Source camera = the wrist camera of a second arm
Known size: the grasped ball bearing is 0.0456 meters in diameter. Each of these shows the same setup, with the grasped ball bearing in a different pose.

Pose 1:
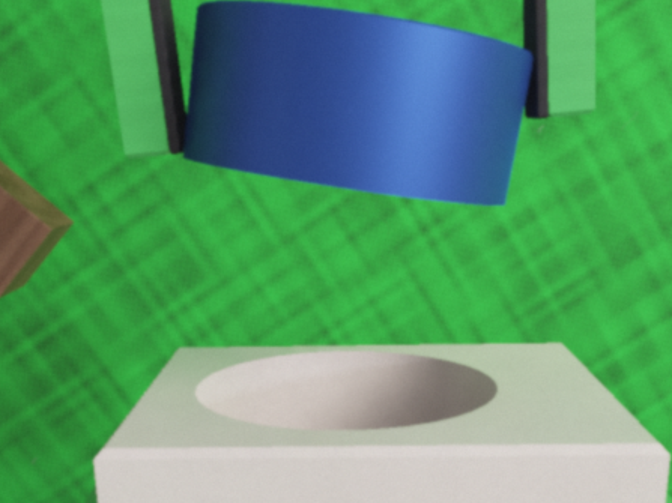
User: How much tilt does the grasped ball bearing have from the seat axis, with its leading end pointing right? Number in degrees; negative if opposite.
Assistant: -9
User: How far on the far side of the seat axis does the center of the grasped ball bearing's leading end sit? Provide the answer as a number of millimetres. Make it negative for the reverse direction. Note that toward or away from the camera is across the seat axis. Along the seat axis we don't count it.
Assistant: -2.8
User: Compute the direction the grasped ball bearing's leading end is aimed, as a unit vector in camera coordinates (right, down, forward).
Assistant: [-0.14, 0.94, 0.31]

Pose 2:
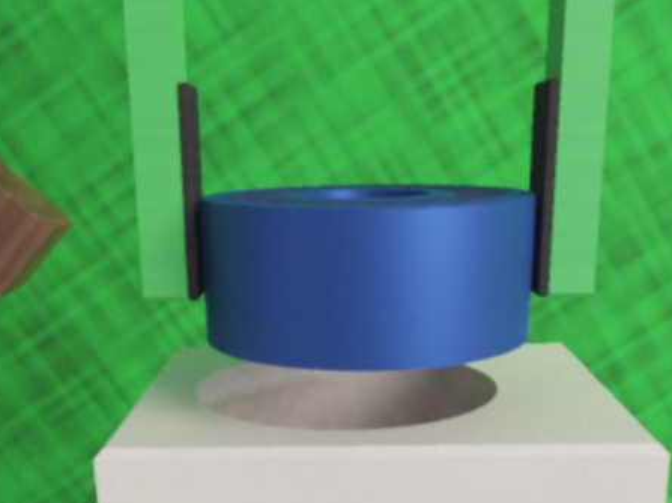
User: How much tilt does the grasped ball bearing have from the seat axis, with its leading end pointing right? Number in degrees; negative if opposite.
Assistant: 0
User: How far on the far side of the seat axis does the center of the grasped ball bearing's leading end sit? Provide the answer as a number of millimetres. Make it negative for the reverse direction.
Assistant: -7.9
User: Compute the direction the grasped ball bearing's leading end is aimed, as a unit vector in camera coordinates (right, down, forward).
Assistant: [0.02, 0.95, 0.32]

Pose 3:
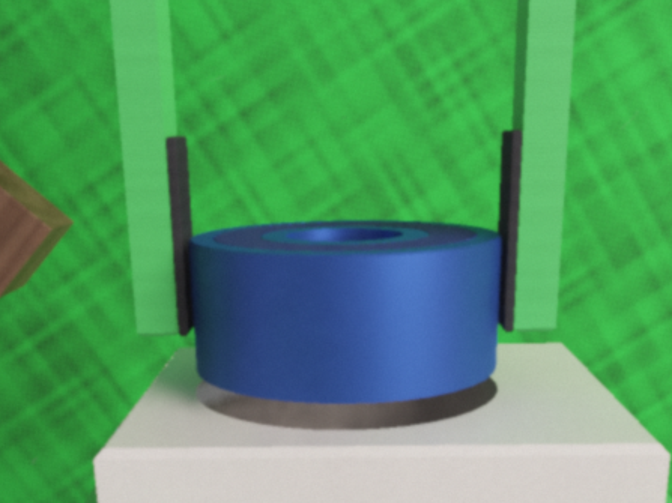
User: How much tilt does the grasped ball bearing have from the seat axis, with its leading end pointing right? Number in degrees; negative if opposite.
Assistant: 0
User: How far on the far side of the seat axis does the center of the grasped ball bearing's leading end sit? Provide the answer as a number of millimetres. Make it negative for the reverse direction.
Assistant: 0.0
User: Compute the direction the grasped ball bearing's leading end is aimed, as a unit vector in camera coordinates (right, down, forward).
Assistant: [0.02, 0.95, 0.32]

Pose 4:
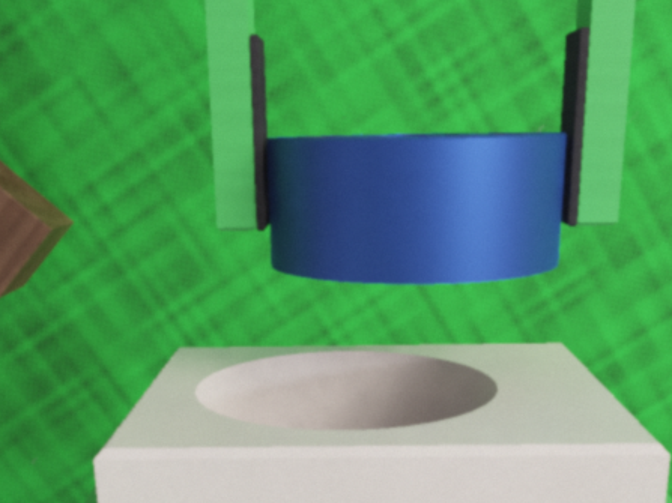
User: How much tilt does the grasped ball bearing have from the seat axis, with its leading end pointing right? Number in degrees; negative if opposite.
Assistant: 0
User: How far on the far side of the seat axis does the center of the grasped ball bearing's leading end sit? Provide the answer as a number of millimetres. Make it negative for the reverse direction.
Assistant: 12.1
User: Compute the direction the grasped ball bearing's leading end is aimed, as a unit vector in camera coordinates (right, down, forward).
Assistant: [0.02, 0.95, 0.32]

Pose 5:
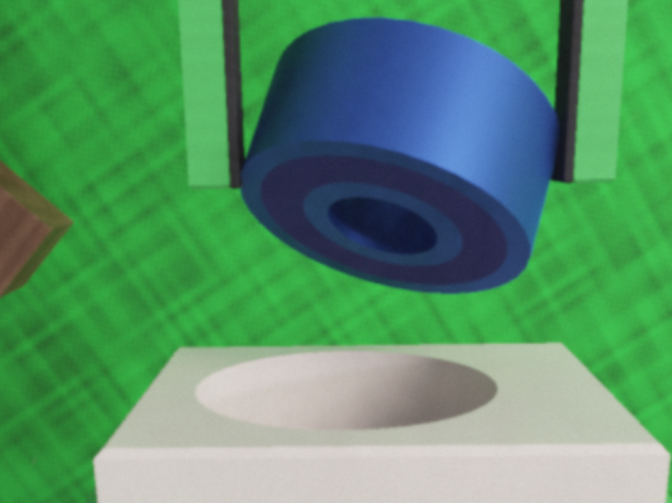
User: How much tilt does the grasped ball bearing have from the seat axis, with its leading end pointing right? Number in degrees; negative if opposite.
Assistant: -16
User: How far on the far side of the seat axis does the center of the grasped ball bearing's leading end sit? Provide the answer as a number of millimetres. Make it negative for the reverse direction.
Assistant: 5.7
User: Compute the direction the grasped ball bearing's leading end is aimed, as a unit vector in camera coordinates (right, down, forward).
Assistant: [-0.27, 0.94, -0.20]

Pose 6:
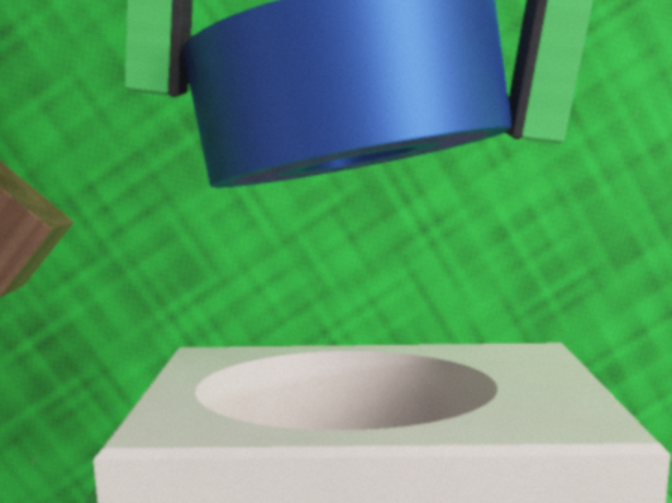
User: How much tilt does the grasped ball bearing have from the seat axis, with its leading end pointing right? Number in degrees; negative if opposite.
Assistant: 9
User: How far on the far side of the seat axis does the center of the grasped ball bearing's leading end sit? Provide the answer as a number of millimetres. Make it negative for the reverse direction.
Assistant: 6.6
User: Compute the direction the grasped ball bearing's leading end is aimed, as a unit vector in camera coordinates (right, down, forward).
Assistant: [0.18, 0.96, 0.22]
